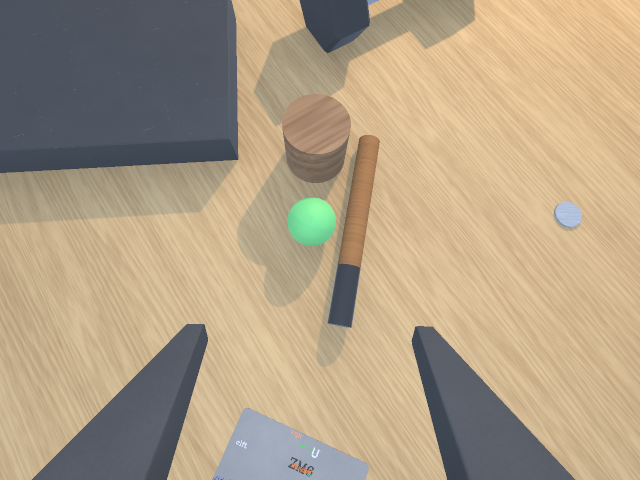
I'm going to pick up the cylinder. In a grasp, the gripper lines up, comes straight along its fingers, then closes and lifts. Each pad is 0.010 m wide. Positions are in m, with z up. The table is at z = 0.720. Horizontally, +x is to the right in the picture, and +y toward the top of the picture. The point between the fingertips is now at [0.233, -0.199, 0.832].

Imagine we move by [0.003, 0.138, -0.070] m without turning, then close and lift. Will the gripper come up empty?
No
